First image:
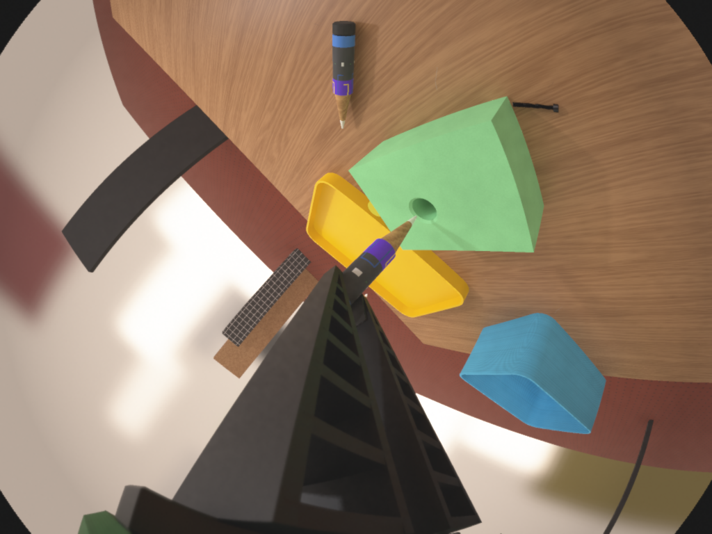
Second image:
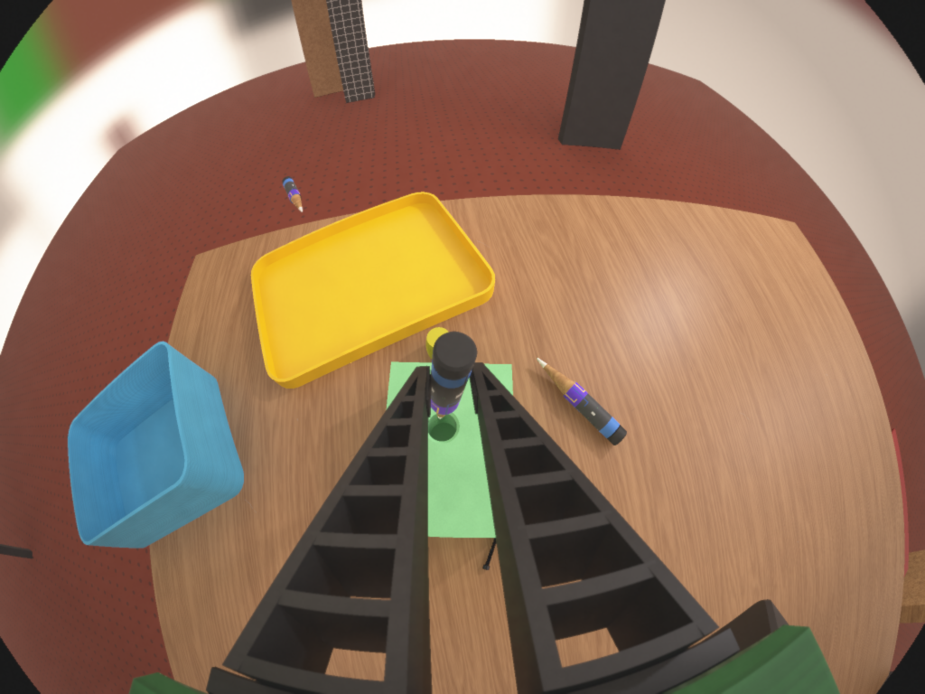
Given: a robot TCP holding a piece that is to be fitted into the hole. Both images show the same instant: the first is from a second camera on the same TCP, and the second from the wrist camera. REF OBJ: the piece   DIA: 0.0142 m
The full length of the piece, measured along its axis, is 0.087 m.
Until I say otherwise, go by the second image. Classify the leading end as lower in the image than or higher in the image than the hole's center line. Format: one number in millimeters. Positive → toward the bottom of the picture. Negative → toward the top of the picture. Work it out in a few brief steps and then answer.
Leading end at (439, 417), hole at (441, 426)
Gap along the axis ≈ 3.7 mm
Pushed straight in, it lands at (440, 419)
Its miss has a component of 7.1 px toward the top of the picture
Scale that way ≈ 1.71 px/mm
Offset = 7.1 / 1.71 = 4.2 mm
=> -4.2
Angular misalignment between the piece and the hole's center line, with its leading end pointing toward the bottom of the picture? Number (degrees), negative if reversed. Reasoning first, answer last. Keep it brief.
Leading end at (439, 417)
50 mm back along its center line: (446, 388)
If it were straight, that would be at (433, 386)
The difference has a component of 1.1 px toward the bottom of the picture
At about 2.26 px/mm, that's 1.1 / 2.26 = 0.5 mm
Its rear end leans asin(0.5 / 50) = 1° that way, so its leading end points toward the top of the picture
=> -1
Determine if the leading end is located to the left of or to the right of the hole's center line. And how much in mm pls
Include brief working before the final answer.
Leading end at (439, 417), hole at (441, 426)
Gap along the axis ≈ 3.7 mm
Pushed straight in, it lands at (440, 419)
Its miss has a component of 1.6 px left
Scale that way ≈ 1.77 px/mm
Offset = 1.6 / 1.77 = 0.9 mm
=> left, 0.9 mm
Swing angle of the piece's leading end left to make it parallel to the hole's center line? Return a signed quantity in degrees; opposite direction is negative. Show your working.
Leading end at (439, 417)
50 mm back along its center line: (446, 388)
If it were straight, that would be at (433, 386)
The difference has a component of 13.2 px right
At about 2.4 px/mm, that's 13.2 / 2.4 = 5.5 mm
Its rear end leans asin(5.5 / 50) = 6° that way, so its leading end points left
=> -6
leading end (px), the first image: (416, 216)
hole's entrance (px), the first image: (423, 211)
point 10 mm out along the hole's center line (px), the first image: (415, 221)
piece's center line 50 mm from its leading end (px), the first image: (365, 268)
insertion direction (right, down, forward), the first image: [0.59, -0.72, 0.36]
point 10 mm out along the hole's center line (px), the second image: (440, 422)
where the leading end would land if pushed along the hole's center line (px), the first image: (418, 213)
